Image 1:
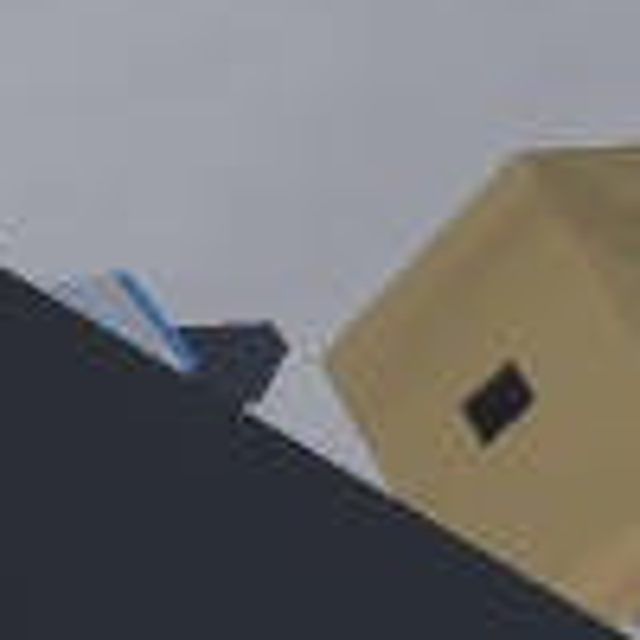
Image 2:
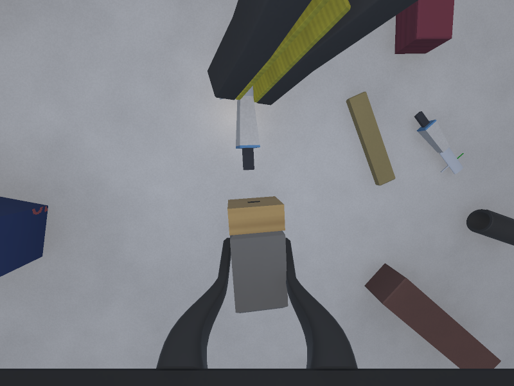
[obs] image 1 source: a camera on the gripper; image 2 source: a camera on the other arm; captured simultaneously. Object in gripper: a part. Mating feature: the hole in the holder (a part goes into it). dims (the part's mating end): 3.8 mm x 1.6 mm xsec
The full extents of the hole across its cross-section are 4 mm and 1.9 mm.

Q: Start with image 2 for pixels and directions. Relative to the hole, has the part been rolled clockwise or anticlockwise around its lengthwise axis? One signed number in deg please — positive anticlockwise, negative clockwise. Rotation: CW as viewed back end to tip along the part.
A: 14

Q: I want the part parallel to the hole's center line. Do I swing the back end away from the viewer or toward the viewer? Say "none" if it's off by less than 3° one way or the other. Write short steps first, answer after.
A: If it were straight, the part would be seen about 87° from end-on
It's seen about 87° from end-on
Its back end leans 87 - 87 = 0°
Answer: none

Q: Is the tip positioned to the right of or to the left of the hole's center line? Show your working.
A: Tip at (248, 169), hole at (253, 201)
Gap along the axis ≈ 11.2 mm
Pushed straight in, it lands at (250, 200)
Its miss has a component of 3.0 px to the left
Scale that way ≈ 2.75 px/mm
Offset = 3.0 / 2.75 = 1.1 mm
Answer: left

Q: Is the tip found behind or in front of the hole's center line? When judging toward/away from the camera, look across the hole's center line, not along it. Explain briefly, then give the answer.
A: Image 2: tip at (248, 169), hole at (253, 201)
Image 1: tip at (265, 362), hole at (497, 403)
Let g be the gap along the axis, d the offset away from image 2's camera, and s the offset to the right in image 2
s ≈ -1.1 mm
In image 2 it looks 11.7 mm out along the axis: 0.98 g + 0.19 d = 11.7
In image 1 it looks -2.9 mm across the axis (down is positive): -0.93 d - 0.38 s = -2.9
Solving: g = 11.2 mm, d = 3.6 mm
Answer: behind

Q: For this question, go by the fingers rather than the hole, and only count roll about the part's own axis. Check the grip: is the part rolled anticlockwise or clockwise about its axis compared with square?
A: clockwise
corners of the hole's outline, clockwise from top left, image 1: (464, 407), (511, 363), (531, 398), (484, 442)
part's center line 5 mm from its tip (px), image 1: (180, 369)
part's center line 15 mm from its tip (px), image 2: (246, 127)
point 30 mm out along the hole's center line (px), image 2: (248, 114)
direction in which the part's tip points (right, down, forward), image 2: [0.04, 0.99, 0.16]
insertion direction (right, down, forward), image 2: [0.06, 0.99, 0.16]
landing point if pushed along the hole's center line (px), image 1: (449, 346)

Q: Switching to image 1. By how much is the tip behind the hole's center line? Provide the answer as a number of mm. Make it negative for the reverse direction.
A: 2.4

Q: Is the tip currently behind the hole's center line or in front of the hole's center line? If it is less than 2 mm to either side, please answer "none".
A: behind
